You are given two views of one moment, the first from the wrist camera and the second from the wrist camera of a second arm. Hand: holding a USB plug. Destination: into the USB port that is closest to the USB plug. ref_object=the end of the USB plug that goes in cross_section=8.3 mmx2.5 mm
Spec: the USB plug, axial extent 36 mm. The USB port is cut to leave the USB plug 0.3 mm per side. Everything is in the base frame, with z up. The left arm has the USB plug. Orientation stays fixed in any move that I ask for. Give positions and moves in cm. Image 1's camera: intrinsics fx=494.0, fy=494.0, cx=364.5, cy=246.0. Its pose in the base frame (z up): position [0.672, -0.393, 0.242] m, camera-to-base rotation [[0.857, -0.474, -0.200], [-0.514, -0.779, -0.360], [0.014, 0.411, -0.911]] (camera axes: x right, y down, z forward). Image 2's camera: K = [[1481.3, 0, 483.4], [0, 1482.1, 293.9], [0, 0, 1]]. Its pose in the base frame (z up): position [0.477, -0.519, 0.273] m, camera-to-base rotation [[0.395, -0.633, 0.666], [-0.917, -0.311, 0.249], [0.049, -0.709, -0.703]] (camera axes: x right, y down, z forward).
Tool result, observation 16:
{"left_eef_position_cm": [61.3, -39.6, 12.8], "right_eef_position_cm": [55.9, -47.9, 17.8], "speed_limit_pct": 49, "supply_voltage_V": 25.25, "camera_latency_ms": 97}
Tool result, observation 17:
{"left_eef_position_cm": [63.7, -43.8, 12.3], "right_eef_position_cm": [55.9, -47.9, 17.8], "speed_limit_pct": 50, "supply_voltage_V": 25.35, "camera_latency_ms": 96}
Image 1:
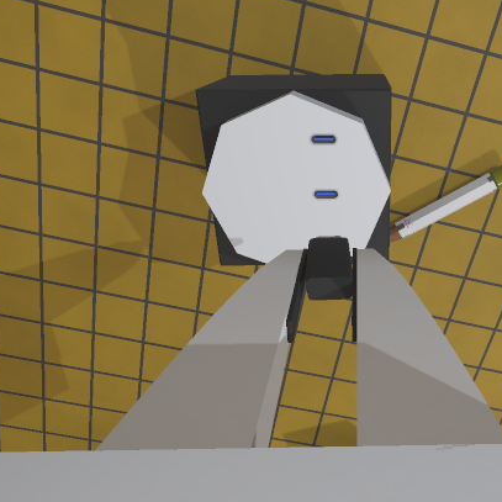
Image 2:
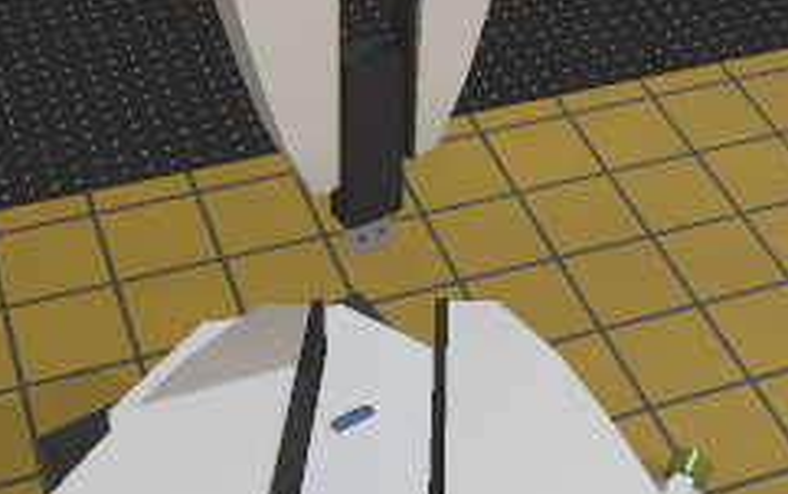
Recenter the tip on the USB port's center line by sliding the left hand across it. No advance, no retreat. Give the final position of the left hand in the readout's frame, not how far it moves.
[63.5, -43.6, 12.3]
